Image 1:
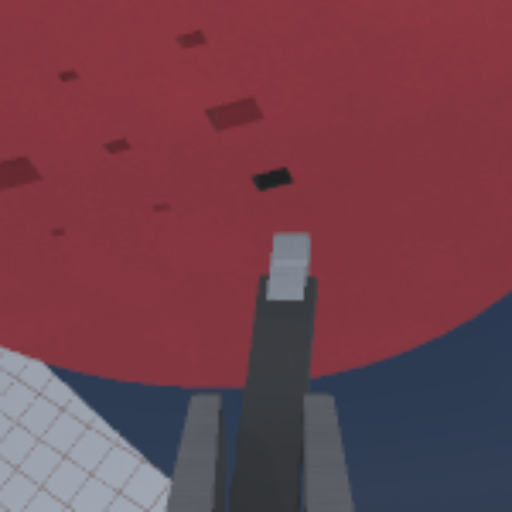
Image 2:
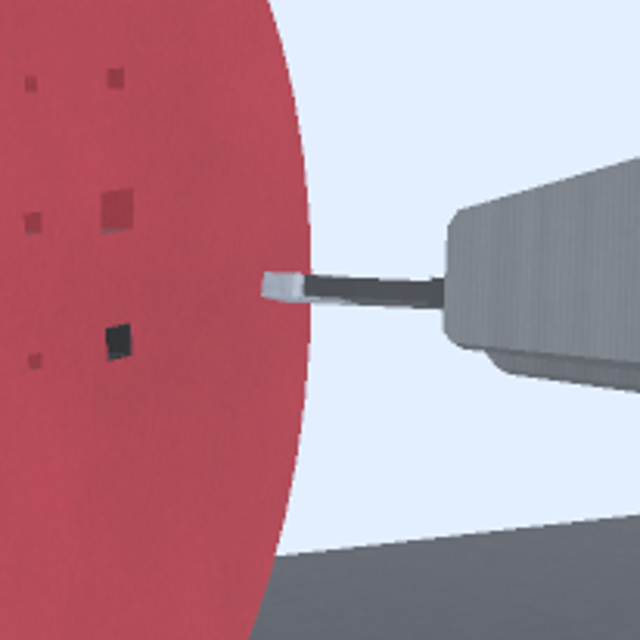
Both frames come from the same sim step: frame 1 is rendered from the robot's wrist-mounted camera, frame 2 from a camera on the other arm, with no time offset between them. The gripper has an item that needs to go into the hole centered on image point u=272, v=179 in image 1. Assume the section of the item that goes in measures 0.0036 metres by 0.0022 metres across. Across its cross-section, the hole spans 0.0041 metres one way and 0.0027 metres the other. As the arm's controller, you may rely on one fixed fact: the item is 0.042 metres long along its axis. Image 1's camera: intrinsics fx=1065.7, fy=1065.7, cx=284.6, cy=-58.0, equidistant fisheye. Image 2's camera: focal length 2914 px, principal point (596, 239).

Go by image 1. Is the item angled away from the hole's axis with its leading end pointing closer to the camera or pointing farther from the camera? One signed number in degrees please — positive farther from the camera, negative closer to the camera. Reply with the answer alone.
-2

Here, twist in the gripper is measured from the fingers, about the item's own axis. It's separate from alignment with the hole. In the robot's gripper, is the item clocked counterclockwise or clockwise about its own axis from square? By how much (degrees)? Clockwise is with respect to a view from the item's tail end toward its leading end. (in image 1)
6 deg counterclockwise

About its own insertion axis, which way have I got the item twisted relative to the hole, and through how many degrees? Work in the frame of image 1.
Clockwise, through 14 degrees.

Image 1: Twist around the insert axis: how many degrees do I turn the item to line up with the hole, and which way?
14°, counterclockwise

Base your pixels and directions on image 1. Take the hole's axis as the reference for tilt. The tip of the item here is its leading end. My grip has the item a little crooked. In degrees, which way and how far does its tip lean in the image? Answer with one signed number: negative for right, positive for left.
-7°

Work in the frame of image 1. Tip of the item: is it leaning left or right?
Right.

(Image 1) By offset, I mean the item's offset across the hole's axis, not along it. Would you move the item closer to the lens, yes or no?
No

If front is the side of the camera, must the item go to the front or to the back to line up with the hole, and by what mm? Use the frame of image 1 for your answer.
To the back, 6.1 mm.
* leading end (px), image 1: (292, 240)
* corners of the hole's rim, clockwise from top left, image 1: (251, 177), (285, 168), (293, 182), (260, 190)
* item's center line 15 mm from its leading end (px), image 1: (279, 365)
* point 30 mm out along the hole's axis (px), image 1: (281, 406)
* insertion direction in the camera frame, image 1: [-0.04, -0.60, 0.80]
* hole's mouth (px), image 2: (118, 341)
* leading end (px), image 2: (273, 287)
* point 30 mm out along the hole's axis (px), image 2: (423, 358)
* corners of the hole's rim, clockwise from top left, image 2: (107, 329), (130, 324), (130, 353), (107, 359)
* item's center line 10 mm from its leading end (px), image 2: (368, 292)
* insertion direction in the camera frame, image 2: [-0.94, -0.04, 0.35]
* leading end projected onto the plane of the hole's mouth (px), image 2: (139, 280)
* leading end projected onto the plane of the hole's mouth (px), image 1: (288, 143)

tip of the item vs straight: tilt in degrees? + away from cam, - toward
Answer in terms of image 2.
+7°

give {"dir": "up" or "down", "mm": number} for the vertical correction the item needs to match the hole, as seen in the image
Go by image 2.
{"dir": "down", "mm": 5.6}

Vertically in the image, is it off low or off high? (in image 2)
High
